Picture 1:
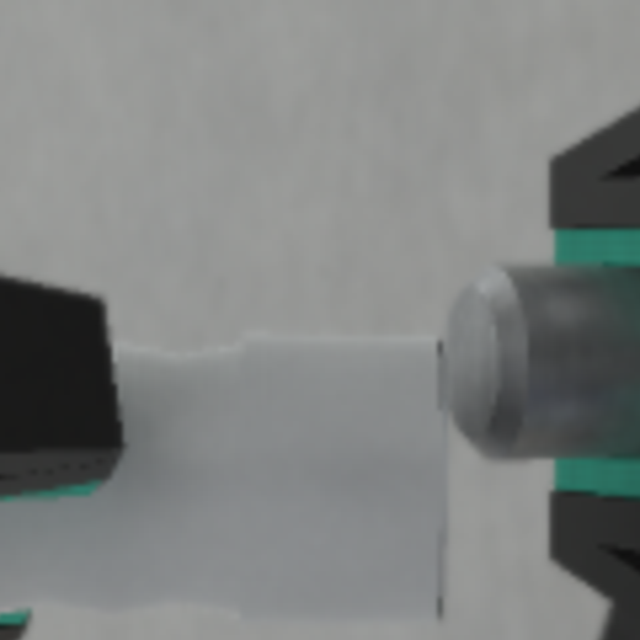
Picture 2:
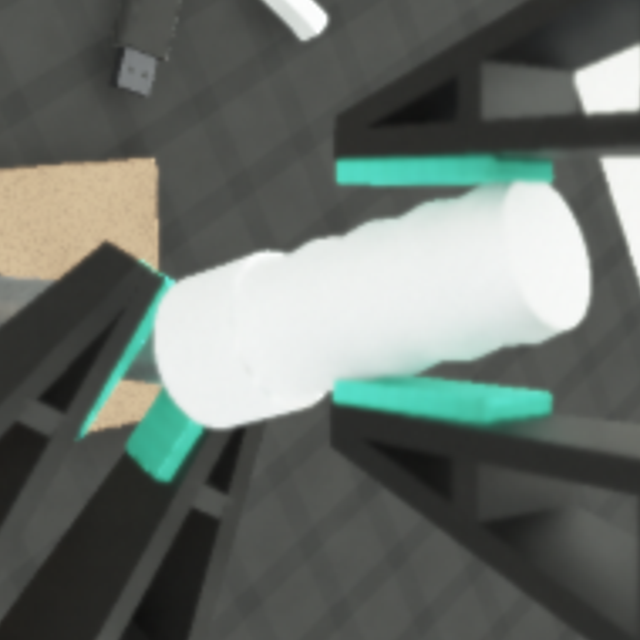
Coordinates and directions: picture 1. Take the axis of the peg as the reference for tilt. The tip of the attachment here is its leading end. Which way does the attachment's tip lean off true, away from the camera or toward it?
Toward
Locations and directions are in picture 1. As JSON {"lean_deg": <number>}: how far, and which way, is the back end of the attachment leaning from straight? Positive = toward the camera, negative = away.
{"lean_deg": -18}
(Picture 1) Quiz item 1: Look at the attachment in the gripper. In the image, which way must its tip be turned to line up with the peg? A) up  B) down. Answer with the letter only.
A
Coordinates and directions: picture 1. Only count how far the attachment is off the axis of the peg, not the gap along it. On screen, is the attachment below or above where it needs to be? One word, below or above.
below
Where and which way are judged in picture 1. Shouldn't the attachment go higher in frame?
Yes
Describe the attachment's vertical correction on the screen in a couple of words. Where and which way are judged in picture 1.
Move it up
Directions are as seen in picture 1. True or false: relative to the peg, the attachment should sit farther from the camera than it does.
True
